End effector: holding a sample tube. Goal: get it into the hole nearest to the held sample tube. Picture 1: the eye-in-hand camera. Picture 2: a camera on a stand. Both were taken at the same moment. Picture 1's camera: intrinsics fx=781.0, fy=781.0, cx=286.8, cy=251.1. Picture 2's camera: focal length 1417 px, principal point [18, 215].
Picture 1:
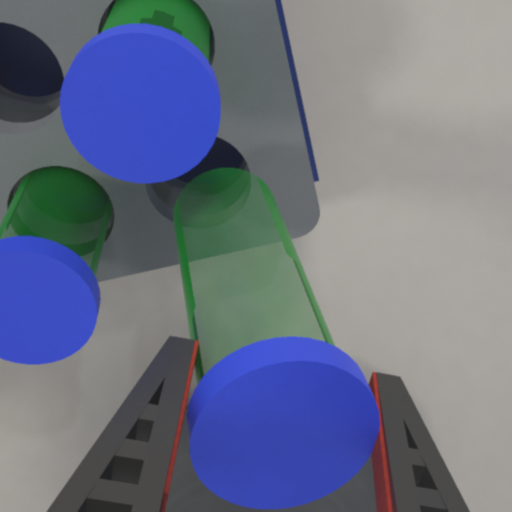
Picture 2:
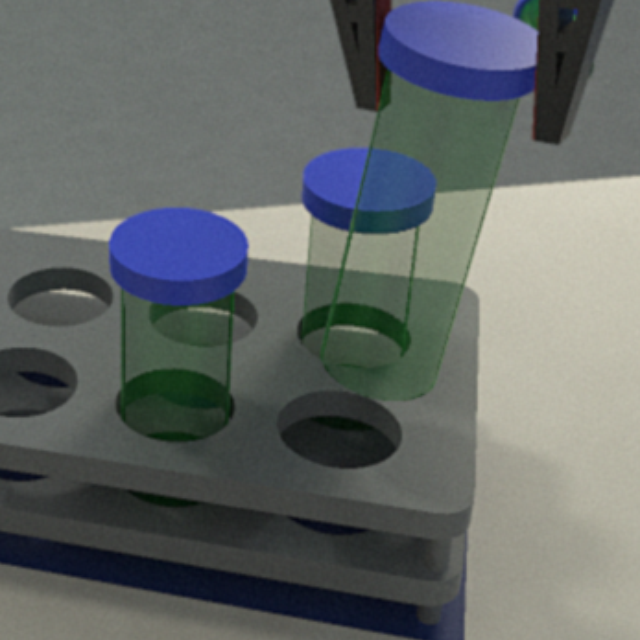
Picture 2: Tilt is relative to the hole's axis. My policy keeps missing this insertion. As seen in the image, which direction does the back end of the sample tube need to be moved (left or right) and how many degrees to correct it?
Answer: Left, 7 degrees
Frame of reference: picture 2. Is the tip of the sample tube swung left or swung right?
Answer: It's swung left.
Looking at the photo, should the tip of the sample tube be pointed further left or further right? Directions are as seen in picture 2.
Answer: It should be pointed further right.
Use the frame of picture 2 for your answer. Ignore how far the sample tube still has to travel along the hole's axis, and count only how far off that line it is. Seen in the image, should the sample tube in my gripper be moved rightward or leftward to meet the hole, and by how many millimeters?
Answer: Leftward, 6.5 mm
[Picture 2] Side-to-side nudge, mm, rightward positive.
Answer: -6.5 mm
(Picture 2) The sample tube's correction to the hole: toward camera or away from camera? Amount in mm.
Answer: Away from camera, 1.0 mm.
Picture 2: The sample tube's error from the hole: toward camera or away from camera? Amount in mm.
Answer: Toward camera, 1.0 mm.
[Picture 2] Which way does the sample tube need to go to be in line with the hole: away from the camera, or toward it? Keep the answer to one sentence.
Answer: It needs to go away from the camera.
